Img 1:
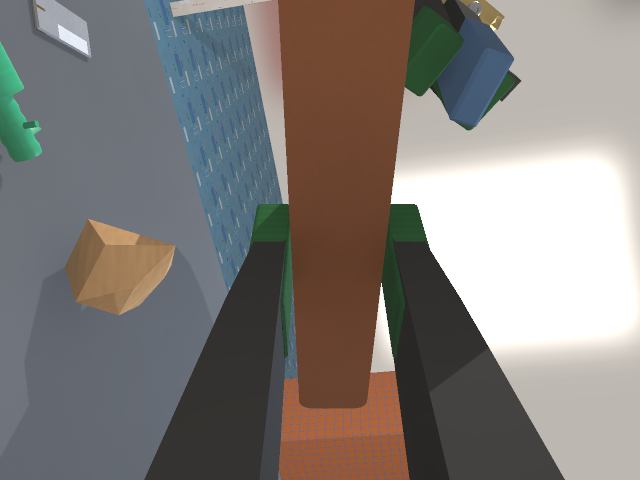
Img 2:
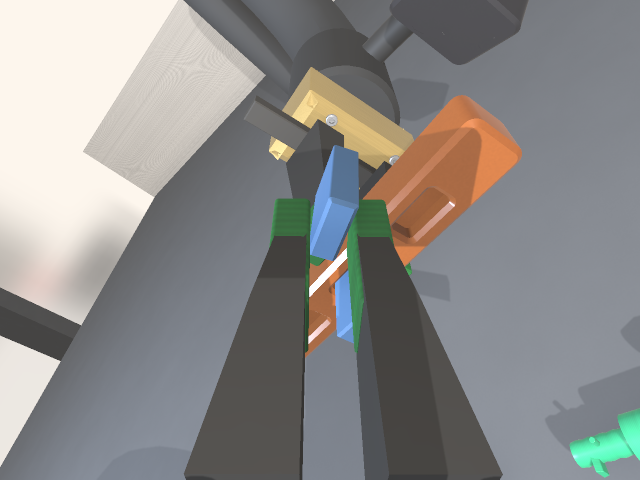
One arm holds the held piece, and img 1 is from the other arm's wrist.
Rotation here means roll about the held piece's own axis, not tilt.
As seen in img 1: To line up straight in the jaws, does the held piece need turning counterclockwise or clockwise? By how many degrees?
16° clockwise
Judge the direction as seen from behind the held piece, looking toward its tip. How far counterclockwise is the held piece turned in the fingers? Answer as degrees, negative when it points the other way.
-16
